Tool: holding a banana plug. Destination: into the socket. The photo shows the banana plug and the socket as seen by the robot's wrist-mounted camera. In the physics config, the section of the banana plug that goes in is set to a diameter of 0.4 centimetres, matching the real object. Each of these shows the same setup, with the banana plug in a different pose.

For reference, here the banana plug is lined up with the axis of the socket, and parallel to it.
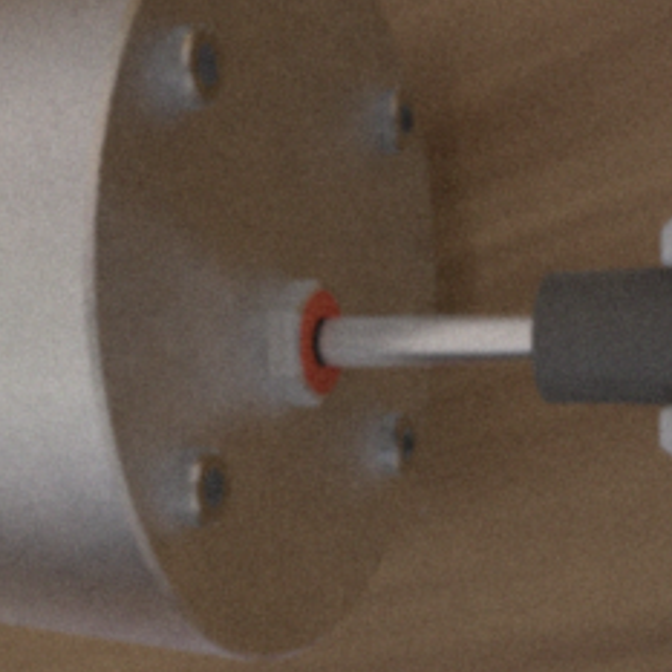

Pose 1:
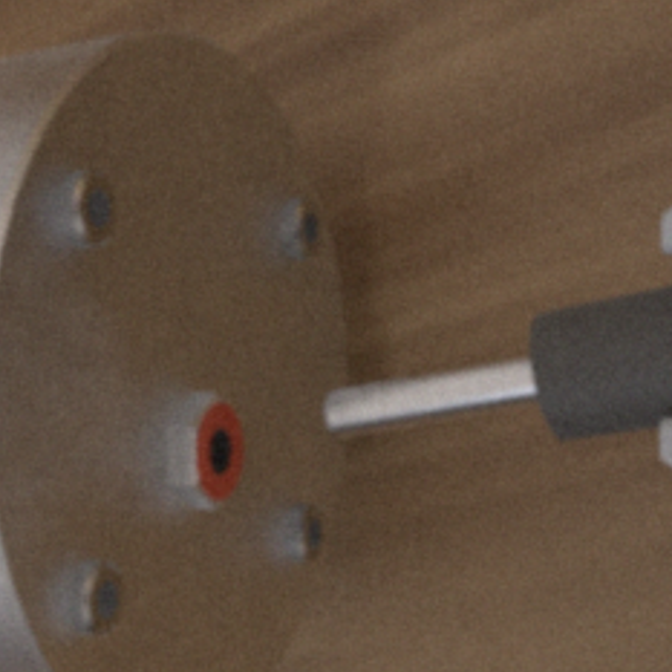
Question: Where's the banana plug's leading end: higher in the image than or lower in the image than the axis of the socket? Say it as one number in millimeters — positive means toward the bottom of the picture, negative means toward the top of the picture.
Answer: -3.4

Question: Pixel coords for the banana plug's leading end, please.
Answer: (331,415)

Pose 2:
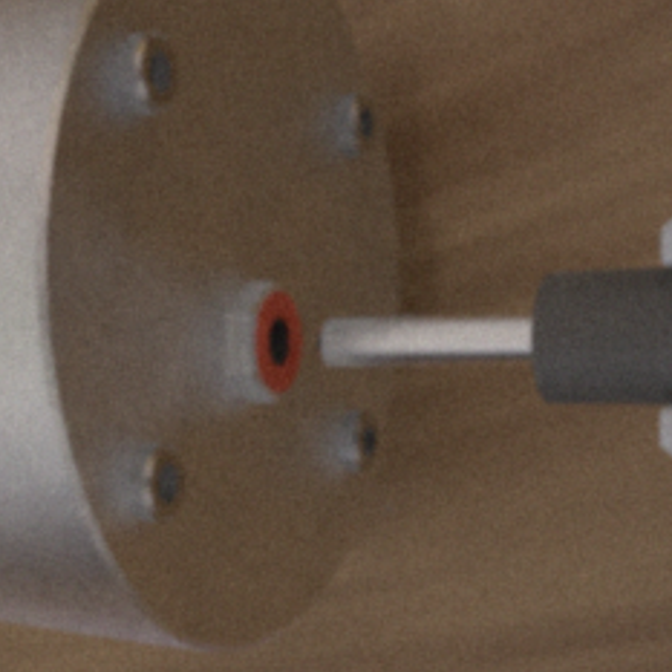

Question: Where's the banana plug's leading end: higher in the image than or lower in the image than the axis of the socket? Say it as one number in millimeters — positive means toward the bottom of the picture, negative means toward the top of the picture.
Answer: 0.1

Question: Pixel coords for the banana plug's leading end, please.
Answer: (324,342)

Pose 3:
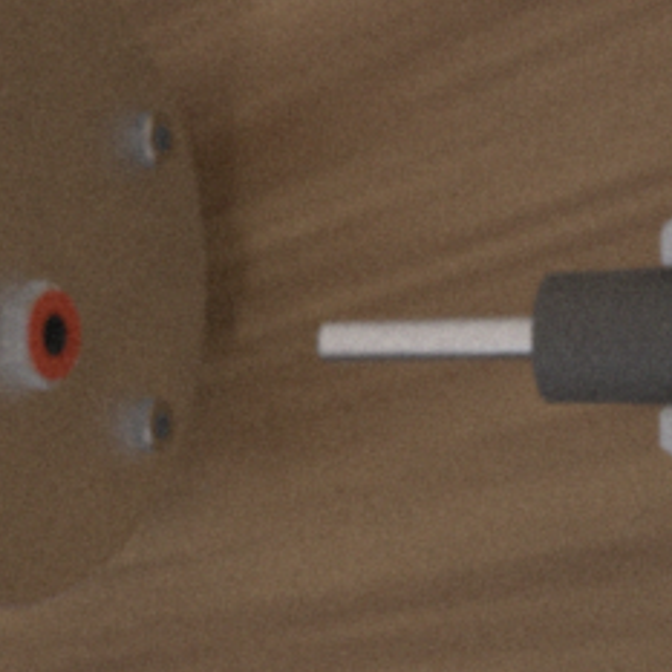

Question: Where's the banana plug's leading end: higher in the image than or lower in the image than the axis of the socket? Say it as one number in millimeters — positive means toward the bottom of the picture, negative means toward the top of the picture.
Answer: 0.6

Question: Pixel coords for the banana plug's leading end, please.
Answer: (324,342)

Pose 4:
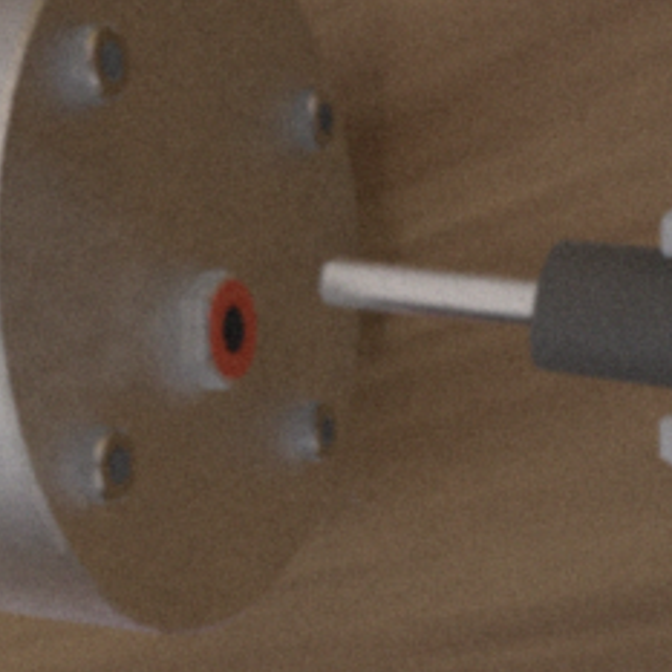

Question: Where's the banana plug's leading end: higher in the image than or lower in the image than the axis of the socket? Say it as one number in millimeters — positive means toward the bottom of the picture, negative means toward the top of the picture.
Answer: -3.9

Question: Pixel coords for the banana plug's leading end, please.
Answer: (326,279)

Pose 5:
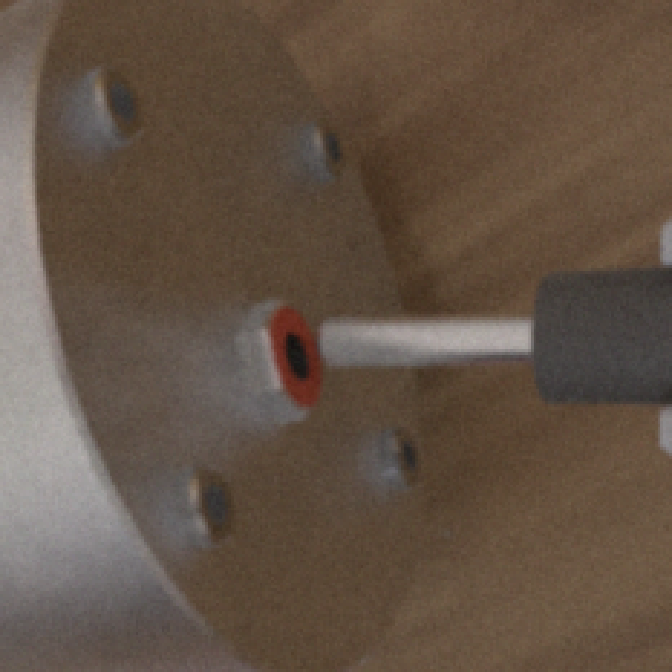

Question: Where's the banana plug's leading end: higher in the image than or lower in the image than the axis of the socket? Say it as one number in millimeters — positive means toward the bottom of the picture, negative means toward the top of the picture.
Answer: -0.5

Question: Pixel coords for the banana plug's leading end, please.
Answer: (324,342)

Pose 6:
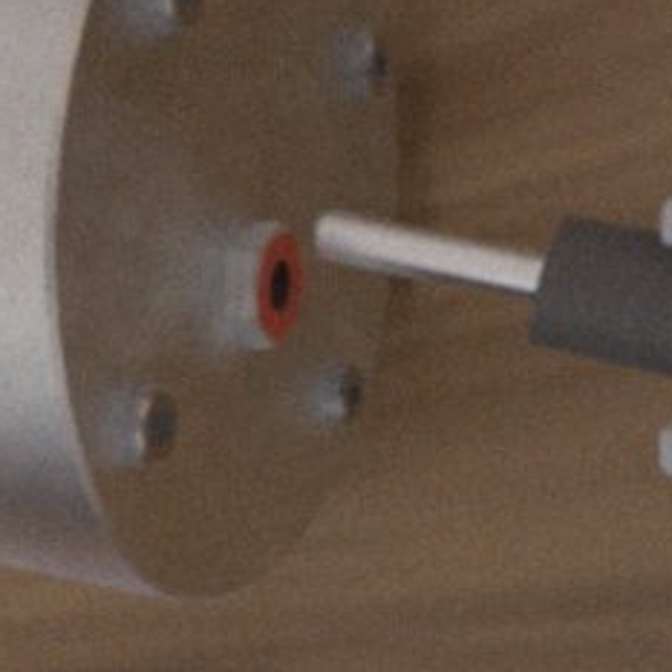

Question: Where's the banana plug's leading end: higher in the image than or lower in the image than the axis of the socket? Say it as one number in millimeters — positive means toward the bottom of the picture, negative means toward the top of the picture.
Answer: -4.5

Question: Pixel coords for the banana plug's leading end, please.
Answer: (318,232)
